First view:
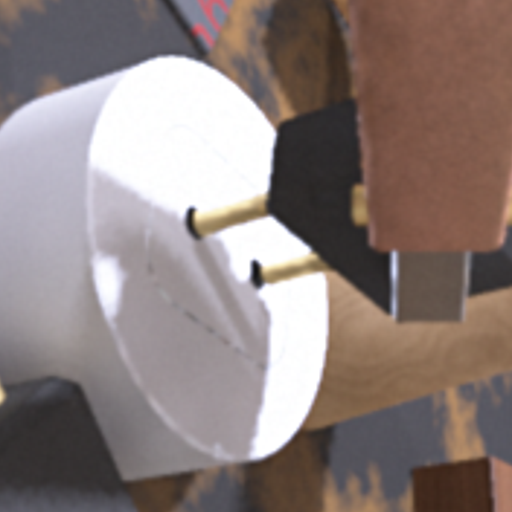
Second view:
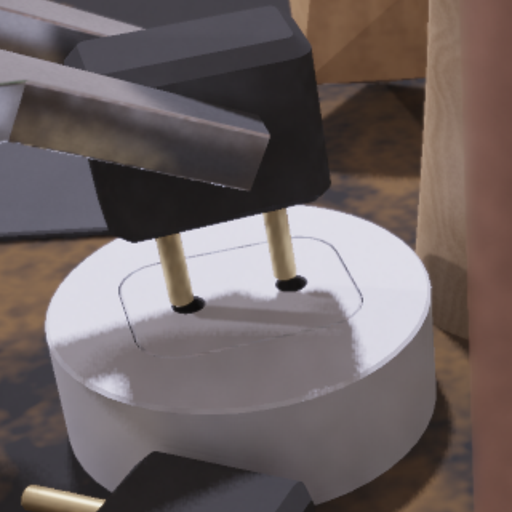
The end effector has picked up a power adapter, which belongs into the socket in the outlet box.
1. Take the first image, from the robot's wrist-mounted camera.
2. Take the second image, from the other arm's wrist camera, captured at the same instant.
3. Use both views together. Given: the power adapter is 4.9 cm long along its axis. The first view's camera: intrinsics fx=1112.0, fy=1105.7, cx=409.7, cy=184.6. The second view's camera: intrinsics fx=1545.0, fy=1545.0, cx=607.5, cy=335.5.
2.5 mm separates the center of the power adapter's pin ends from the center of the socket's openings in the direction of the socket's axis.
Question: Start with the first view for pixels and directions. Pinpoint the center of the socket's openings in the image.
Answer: [227, 249]

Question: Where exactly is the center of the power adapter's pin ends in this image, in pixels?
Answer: [235, 250]

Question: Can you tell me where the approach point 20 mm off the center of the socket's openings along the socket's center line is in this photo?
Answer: [330, 223]

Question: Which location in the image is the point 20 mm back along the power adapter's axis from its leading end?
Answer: [336, 222]

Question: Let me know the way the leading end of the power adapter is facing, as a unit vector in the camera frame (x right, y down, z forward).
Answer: [-0.88, 0.25, 0.41]

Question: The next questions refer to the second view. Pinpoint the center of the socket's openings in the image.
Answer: [240, 293]

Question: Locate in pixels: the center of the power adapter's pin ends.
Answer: [234, 288]

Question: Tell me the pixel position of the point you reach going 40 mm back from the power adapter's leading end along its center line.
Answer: [195, 90]

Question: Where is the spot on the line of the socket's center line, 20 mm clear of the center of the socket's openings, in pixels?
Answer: [227, 199]

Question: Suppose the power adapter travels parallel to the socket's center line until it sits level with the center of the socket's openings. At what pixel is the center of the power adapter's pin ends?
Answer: [236, 299]

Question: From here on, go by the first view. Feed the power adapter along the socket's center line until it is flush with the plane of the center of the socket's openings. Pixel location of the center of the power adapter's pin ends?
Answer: [222, 254]

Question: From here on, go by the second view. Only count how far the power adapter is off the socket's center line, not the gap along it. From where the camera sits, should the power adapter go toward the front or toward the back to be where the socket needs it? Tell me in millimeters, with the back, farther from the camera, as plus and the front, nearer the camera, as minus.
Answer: +2 mm

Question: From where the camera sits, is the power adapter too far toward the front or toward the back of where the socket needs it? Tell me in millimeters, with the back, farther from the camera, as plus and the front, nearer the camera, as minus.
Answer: -2 mm

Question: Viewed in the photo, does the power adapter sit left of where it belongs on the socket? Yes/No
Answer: Yes

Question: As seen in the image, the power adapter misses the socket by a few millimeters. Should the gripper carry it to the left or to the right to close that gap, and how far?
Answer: To the right, 1 mm

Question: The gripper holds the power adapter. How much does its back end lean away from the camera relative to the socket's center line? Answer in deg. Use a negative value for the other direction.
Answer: -1

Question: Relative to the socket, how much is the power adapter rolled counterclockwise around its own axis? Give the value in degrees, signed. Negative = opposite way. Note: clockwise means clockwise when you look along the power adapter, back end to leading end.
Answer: 0

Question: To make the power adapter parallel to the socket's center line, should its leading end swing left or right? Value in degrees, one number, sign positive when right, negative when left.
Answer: -3

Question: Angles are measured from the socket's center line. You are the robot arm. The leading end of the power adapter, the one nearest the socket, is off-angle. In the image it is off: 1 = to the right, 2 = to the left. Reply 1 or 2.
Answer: 1

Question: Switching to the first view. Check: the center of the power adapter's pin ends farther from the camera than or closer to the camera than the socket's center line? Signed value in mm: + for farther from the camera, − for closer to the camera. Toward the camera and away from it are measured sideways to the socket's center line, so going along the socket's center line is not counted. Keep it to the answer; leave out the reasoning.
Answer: -2
